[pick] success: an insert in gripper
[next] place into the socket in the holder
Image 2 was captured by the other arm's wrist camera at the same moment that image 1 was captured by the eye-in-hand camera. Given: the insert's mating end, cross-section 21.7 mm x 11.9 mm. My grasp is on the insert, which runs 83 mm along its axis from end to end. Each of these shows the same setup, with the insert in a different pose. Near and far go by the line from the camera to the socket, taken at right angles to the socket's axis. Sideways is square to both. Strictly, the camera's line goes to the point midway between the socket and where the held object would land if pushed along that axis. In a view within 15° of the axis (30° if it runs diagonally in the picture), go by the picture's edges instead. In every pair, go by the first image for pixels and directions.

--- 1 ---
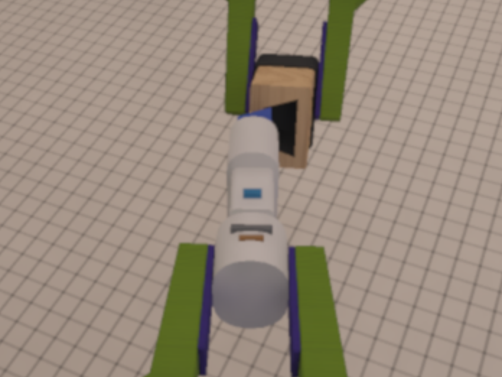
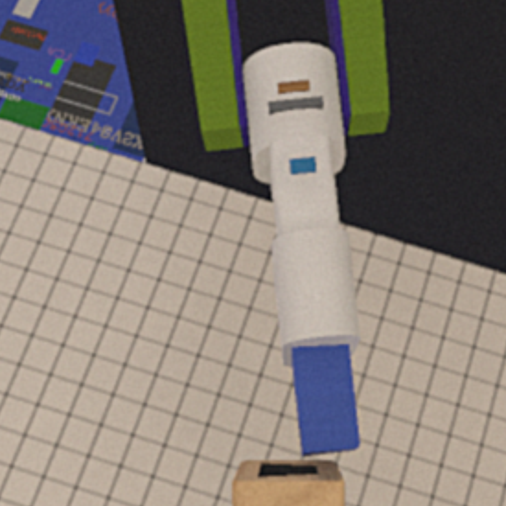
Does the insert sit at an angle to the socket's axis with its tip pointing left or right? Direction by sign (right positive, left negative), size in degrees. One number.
-8
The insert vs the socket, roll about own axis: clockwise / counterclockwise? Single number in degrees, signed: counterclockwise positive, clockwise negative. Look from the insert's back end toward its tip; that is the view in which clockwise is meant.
0
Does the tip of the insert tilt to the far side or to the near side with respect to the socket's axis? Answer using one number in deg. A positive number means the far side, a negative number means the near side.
-8

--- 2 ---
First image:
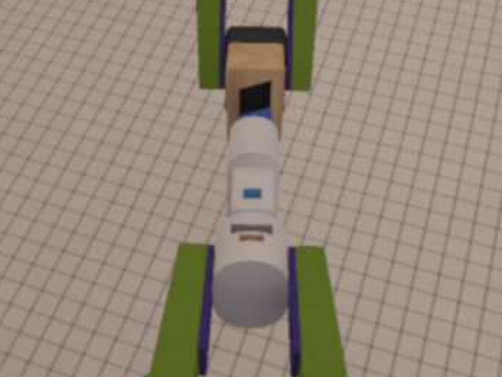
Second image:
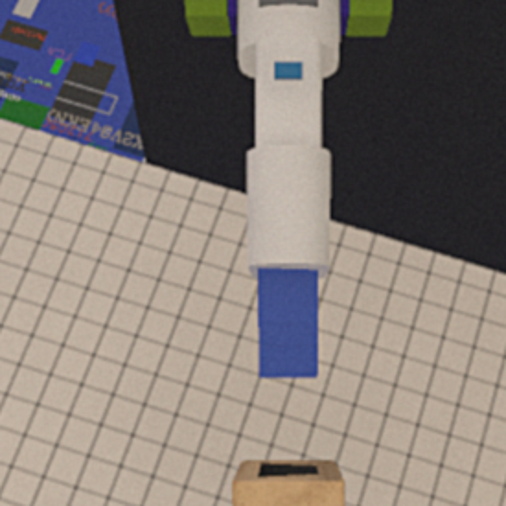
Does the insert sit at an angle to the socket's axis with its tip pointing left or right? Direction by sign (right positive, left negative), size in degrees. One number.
0
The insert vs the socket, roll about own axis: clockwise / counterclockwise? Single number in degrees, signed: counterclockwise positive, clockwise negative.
0
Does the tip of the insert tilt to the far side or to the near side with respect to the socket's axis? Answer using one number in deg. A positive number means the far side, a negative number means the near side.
0

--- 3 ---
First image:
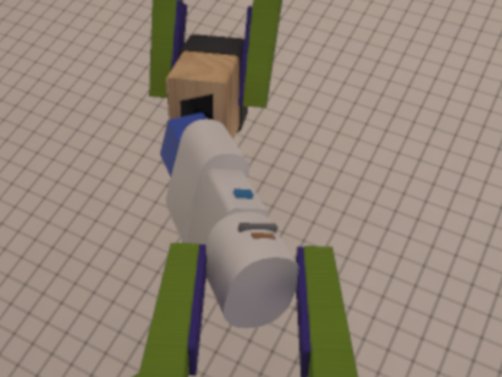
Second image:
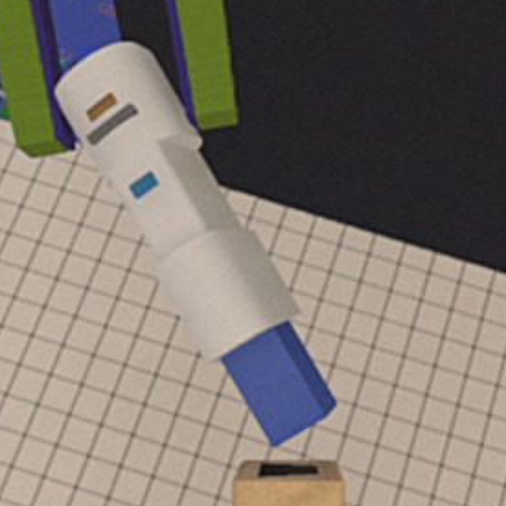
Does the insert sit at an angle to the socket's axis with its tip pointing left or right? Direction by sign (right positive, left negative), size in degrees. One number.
-28
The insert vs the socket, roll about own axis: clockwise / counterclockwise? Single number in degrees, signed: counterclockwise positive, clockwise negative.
-16

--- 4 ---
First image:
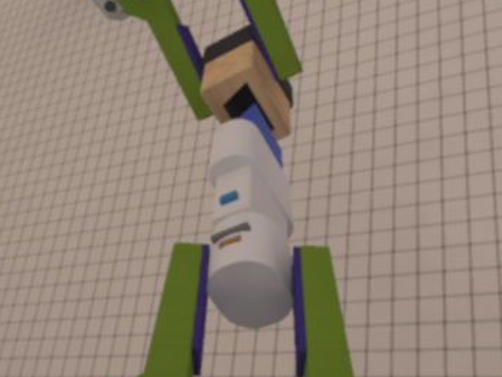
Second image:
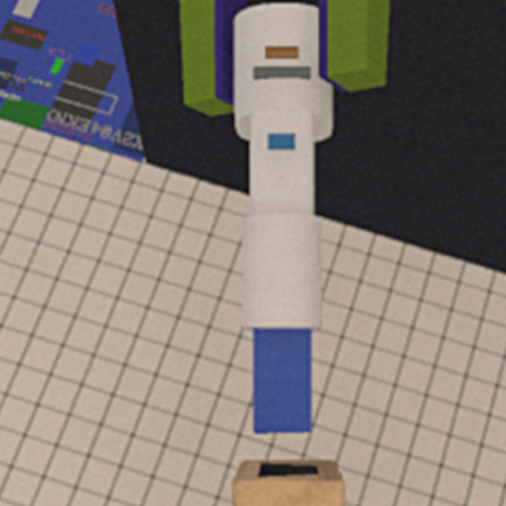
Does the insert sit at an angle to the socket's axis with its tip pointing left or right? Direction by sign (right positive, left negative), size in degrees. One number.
0
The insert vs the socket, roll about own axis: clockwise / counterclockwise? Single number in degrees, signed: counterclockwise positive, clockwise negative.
-2
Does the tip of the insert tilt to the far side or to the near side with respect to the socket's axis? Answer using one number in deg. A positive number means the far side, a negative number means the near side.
-1
